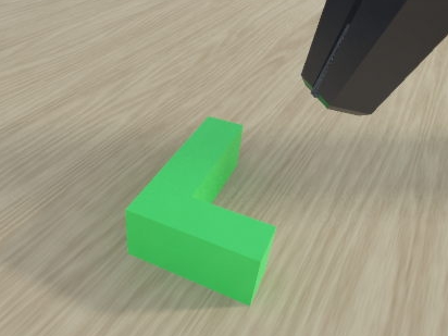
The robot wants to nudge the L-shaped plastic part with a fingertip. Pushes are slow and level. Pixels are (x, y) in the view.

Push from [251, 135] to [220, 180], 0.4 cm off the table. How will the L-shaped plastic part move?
It slides along with almost no turn.
